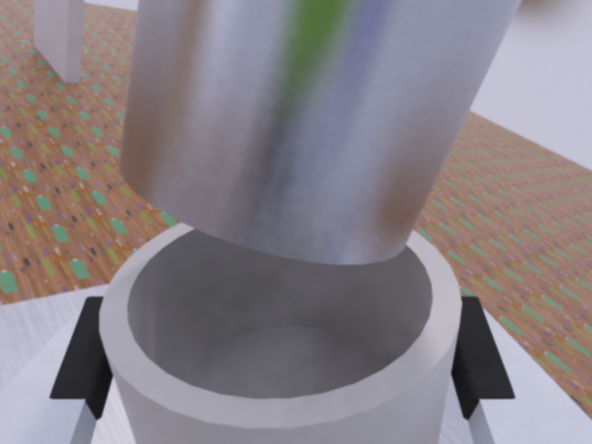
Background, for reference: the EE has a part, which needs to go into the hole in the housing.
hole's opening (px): (278, 278)
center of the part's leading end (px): (268, 190)
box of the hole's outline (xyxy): [127, 208, 431, 397]
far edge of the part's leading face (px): (261, 152)
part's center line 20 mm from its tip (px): (301, 78)
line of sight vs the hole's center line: 54°
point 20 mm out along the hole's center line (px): (271, 178)
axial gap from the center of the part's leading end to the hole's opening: 14.8 mm
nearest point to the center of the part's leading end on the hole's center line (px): (273, 207)
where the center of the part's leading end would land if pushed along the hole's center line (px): (273, 258)
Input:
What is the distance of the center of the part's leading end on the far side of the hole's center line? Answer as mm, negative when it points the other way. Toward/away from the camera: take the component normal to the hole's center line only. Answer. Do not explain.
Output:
6.7
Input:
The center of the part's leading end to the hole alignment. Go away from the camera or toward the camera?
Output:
toward
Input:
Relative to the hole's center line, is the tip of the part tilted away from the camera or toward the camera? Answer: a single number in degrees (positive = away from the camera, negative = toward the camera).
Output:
-7
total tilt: 21°
